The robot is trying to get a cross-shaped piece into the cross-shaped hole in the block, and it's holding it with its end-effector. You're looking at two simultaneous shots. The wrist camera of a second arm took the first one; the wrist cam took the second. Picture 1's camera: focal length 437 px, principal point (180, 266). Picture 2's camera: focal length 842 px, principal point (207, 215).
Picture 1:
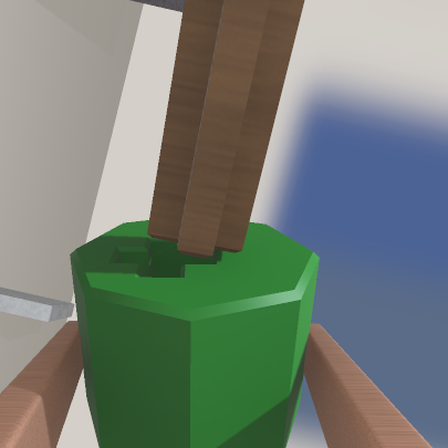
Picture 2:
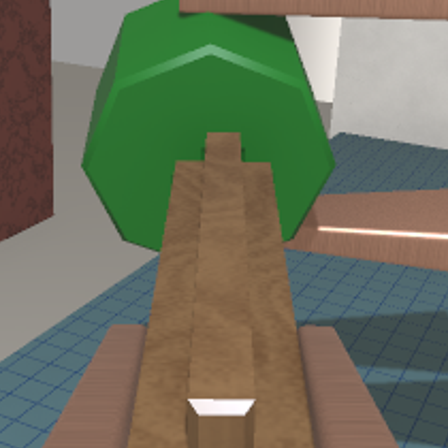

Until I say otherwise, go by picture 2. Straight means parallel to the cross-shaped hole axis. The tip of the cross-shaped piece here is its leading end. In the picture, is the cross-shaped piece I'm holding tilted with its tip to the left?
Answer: No

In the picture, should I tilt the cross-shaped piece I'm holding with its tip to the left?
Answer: Yes

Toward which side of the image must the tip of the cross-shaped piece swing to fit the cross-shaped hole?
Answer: Left

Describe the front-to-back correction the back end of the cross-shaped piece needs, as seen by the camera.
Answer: Leaning away from the camera

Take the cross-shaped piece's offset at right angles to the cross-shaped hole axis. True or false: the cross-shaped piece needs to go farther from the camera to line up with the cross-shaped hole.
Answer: True
